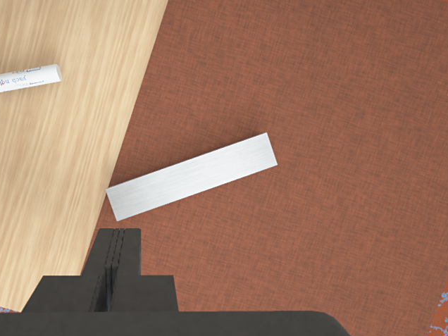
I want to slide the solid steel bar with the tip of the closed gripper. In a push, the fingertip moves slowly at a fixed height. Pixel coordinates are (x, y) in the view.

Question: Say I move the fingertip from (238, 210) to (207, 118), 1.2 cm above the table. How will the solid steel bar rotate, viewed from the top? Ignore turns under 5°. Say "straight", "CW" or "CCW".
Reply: CCW
